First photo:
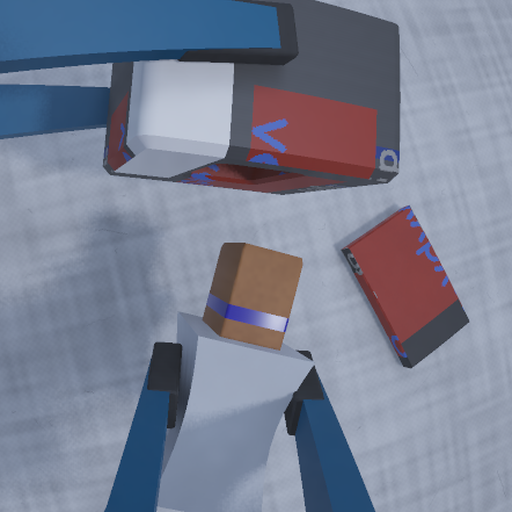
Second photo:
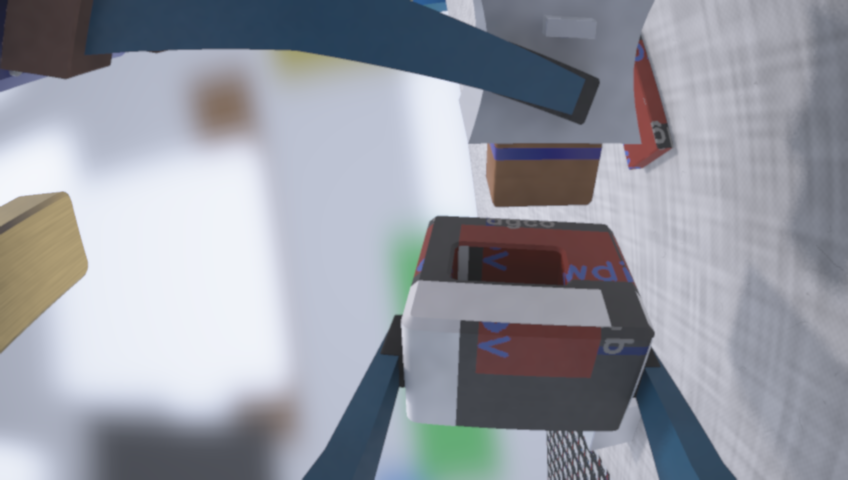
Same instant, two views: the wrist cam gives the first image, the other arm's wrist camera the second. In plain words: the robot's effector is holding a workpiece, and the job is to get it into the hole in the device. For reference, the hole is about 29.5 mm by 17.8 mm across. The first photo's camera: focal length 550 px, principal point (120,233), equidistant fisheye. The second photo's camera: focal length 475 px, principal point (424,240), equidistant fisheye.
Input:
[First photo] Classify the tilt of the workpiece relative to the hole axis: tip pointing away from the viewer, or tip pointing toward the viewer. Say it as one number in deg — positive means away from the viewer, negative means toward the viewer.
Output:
3
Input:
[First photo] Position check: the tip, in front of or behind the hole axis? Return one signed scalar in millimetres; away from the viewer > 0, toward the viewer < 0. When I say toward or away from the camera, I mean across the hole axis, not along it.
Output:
10
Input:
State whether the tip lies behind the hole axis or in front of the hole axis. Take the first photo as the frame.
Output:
behind
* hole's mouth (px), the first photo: (238,175)
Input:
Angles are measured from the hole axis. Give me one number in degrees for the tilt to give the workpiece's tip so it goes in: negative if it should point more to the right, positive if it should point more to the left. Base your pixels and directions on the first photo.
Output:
+9°
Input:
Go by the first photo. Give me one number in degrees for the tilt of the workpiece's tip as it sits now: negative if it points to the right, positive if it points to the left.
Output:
-9°
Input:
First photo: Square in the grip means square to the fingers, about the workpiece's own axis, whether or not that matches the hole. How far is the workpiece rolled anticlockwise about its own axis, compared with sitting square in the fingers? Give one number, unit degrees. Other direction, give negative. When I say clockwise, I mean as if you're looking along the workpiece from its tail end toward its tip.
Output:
-8
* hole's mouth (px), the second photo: (509,261)
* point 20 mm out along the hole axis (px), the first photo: (231,265)
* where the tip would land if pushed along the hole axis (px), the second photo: (532,245)
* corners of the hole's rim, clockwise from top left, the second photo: (455,242), (561,247), (569,283), (449,277)
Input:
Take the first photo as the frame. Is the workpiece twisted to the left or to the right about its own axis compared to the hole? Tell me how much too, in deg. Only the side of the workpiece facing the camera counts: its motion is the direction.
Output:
left, 8°
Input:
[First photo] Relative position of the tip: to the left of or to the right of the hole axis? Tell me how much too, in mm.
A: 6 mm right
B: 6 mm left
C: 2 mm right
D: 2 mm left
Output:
A
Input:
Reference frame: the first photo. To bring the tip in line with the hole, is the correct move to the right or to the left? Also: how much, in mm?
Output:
left, 6 mm
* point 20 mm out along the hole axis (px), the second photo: (514,190)
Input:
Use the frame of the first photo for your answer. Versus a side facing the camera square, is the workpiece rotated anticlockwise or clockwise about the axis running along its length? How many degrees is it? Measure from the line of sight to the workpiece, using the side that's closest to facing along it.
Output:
clockwise, 14°
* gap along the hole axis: 16 mm
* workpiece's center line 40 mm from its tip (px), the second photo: (551,41)
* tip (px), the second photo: (537,191)
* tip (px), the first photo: (260,249)
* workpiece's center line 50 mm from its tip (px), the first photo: (204,446)
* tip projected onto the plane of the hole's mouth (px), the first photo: (265,182)
